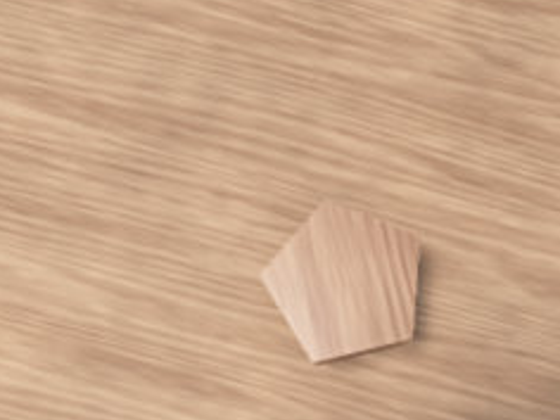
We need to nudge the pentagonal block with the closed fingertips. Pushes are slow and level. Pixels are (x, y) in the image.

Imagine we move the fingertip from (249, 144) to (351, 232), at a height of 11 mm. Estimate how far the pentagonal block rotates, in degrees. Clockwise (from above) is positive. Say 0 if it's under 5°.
31
